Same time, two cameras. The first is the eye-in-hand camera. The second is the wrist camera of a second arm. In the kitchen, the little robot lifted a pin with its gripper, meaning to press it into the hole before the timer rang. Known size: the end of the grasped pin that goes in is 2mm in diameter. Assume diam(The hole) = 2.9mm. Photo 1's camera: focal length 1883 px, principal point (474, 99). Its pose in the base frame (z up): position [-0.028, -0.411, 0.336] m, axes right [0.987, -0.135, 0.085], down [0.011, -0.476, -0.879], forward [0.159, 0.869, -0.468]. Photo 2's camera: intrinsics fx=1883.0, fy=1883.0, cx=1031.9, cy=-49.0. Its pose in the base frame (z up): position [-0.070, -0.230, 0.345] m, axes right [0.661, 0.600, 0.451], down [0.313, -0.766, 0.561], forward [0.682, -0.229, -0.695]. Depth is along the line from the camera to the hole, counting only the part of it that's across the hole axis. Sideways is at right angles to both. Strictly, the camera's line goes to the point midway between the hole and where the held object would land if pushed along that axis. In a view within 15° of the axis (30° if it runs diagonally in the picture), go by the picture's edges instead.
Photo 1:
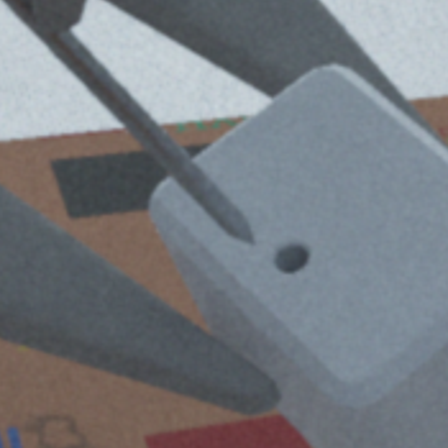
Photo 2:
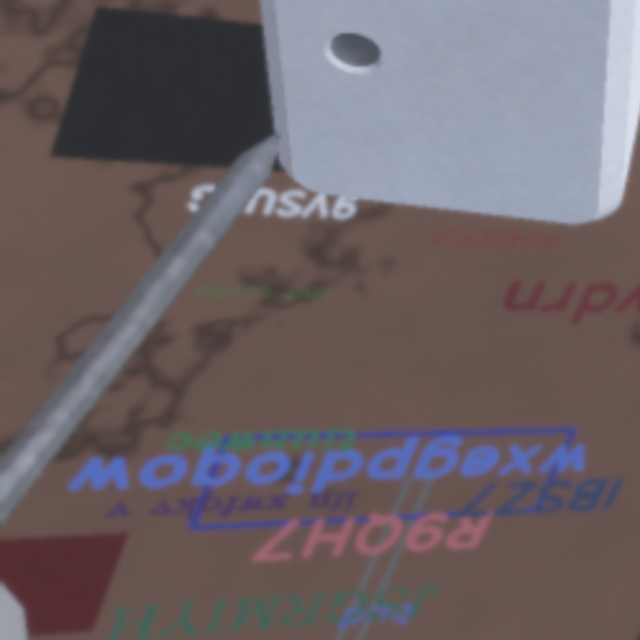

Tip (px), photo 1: (254, 243)
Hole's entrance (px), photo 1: (290, 257)
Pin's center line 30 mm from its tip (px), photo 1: (42, 21)
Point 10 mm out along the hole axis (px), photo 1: (258, 182)
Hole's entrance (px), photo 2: (353, 53)
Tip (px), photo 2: (279, 133)
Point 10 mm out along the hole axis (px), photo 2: (305, 181)
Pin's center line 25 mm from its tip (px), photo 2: (10, 479)
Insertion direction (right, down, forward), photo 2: [0.00, -0.67, 0.74]
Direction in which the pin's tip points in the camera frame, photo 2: [0.18, -0.56, 0.81]
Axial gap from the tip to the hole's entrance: 5.8 mm
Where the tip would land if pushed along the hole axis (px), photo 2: (308, 60)
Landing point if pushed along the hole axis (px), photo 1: (273, 285)

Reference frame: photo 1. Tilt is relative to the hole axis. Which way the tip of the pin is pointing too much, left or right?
It points too much to the right.

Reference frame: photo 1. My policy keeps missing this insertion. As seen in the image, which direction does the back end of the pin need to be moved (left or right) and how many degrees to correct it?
Right, 12 degrees
